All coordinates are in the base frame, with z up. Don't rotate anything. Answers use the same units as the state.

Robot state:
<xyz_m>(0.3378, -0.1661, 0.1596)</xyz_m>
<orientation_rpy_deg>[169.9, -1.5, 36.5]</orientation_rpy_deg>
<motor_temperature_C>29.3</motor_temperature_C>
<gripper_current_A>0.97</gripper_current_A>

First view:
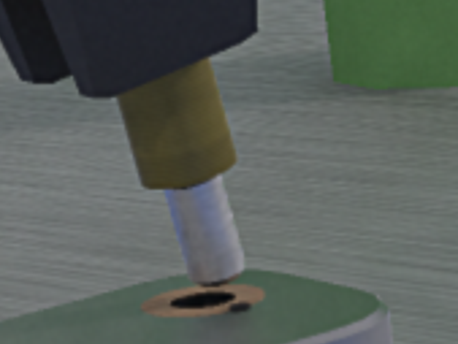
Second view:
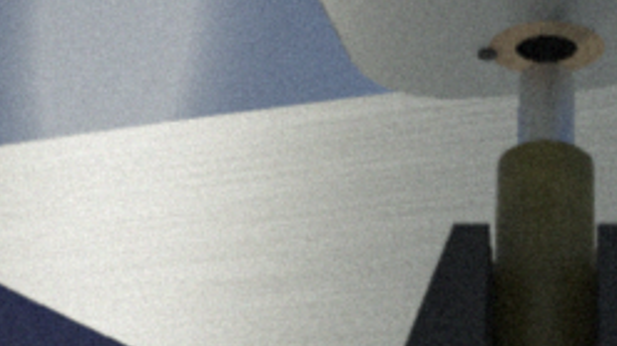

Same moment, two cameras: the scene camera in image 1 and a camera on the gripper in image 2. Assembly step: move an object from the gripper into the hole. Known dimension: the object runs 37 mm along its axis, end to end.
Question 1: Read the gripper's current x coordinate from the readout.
0.3378

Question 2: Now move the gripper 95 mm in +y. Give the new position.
(0.3378, -0.0711, 0.1596)
